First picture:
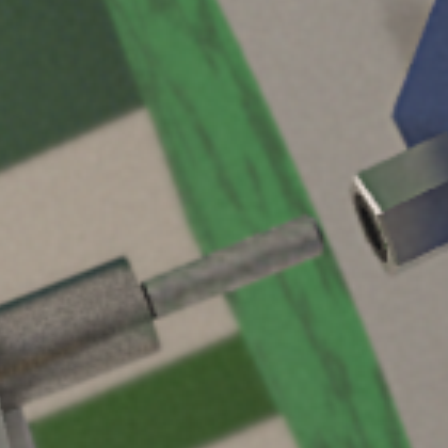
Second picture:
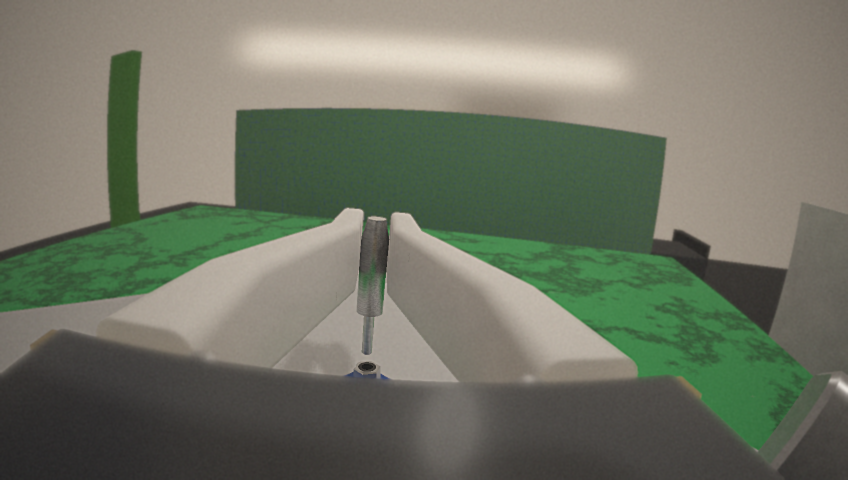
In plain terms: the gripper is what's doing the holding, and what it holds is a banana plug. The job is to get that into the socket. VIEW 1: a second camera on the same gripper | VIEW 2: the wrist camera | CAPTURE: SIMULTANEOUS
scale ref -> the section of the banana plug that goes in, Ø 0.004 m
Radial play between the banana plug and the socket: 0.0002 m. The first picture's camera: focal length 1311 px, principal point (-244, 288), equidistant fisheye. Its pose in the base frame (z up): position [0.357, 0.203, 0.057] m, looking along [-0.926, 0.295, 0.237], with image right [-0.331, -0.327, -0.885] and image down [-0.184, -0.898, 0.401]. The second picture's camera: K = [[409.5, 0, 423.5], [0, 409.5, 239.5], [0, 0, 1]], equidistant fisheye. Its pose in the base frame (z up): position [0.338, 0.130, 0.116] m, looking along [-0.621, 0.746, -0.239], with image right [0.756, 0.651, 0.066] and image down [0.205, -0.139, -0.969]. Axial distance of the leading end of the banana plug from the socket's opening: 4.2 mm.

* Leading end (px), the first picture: (319, 232)
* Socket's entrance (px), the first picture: (370, 227)
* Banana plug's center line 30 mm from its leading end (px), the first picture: (24, 349)
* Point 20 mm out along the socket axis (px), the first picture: (175, 316)
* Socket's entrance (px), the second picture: (367, 366)
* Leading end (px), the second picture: (366, 353)
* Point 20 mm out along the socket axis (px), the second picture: (367, 320)
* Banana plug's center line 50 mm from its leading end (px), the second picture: (376, 226)
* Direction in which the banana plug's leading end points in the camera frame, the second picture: [-0.11, 0.97, 0.24]
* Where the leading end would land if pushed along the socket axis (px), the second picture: (366, 362)
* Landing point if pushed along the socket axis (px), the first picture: (357, 214)
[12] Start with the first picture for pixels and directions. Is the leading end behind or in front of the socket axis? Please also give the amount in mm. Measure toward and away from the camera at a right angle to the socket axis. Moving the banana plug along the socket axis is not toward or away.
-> Behind, 2.9 mm
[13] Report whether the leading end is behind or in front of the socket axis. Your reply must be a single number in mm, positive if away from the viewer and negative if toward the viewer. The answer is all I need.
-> 2.9
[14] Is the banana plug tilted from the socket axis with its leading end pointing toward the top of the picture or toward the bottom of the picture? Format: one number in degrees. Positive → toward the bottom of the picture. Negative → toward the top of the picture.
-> 2.1
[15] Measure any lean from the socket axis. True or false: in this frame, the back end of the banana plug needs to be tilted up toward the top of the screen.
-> False
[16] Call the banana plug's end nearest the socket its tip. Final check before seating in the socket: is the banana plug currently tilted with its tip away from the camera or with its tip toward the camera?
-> It is tilted with its tip 1.5° away from the camera.
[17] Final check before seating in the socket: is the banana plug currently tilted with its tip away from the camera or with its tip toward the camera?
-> It is tilted with its tip 1.5° away from the camera.
